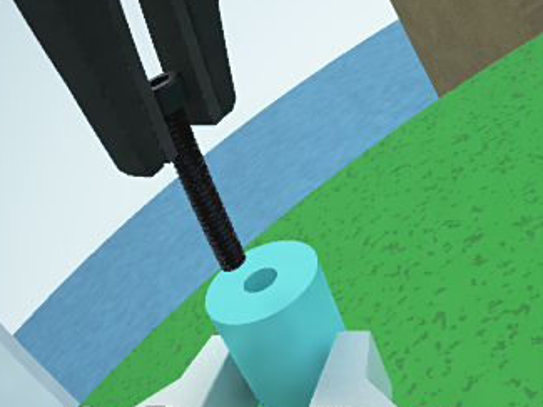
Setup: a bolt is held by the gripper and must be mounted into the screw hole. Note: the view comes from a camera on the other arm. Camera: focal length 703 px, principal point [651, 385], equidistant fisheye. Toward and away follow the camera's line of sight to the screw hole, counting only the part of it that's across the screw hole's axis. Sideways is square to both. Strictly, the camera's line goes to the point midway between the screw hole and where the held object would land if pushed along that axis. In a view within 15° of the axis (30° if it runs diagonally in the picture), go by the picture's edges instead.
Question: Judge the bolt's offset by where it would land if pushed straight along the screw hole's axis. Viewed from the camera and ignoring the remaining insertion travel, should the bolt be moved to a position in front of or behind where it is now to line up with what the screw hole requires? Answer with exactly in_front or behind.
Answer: behind
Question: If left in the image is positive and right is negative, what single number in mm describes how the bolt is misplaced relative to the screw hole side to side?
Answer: +2.3 mm
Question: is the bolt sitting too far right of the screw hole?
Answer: no
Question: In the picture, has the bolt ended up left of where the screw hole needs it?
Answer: Yes
